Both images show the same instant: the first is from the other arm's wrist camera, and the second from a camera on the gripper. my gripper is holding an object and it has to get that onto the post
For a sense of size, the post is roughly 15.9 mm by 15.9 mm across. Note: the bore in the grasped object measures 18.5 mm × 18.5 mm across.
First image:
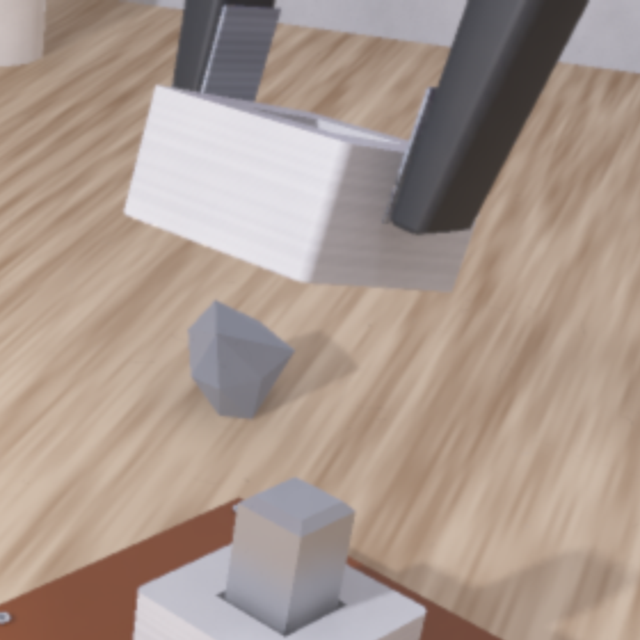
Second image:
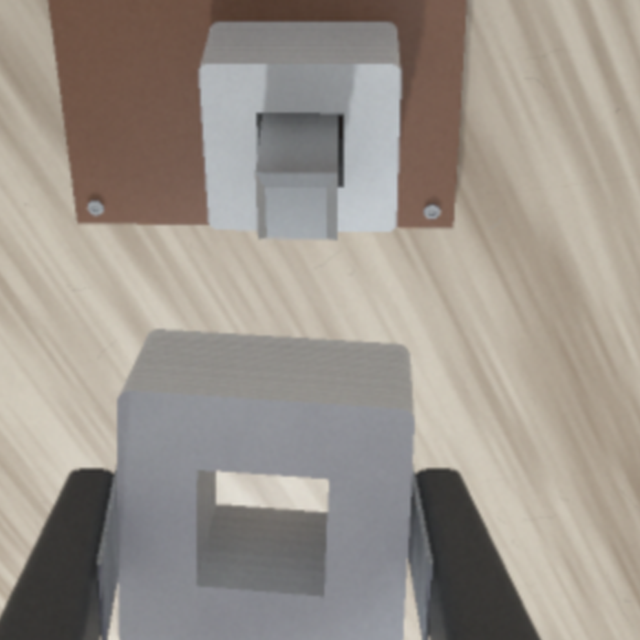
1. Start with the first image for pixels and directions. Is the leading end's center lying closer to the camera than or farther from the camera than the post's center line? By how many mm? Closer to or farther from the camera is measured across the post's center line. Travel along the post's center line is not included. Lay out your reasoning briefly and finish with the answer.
The first image: leading end at [287, 253], post at [298, 498]
The second image: leading end at [274, 455], post at [296, 212]
Let g be the gap along the axis, d the offset away from the first image's camera, and s the offset to the right in the first image
s ≈ -8.6 mm
In the first image it looks 40.3 mm out along the axis: 0.87 g + 0.49 d + 0.01 s = 40.3
In the second image it looks 38.8 mm out along the axis: 0.56 g - 0.62 d - 0.55 s = 38.8
Solving: g = 51.3 mm, d = -8.6 mm
Answer: Closer, 8.6 mm
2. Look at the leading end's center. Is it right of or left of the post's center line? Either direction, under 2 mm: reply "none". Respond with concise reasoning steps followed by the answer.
Leading end at [287, 253], post at [298, 498]
Gap along the axis ≈ 51.0 mm
Pushed straight on, it lands at [248, 514]
Its miss has a component of 46.3 px left
Scale that way ≈ 5.36 px/mm
Offset = 46.3 / 5.36 = 8.6 mm
Answer: Left
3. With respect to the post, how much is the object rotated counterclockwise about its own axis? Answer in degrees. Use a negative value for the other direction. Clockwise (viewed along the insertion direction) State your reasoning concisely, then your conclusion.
Across its leading end, its midline runs from [199, 220] to [383, 289]
Matched to the post, that would run from [197, 220] to [386, 289]
So it's rolled about 2° clockwise
Answer: -2
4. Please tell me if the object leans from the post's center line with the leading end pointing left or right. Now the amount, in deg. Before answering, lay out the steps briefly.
Leading end at [287, 253]
20 mm back along its center line: [323, 131]
If it were straight, that would be at [304, 133]
The difference has a component of 18.1 px right
At about 6.26 px/mm, that's 18.1 / 6.26 = 2.9 mm
Its back end leans asin(2.9 / 20) = 8° that way, so its leading end points left
Answer: Left, 8 degrees
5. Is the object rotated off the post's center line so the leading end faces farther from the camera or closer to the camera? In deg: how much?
Closer, 14 degrees
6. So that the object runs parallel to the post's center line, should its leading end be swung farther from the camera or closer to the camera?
Farther
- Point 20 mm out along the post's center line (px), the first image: [314, 403]
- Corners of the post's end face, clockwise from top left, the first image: [254, 495], [295, 476], [342, 501], [301, 520]
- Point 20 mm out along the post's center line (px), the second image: [291, 276]
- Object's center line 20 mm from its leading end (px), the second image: [261, 530]
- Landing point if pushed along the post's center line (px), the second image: [289, 262]
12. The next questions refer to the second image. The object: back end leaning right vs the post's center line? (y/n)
No
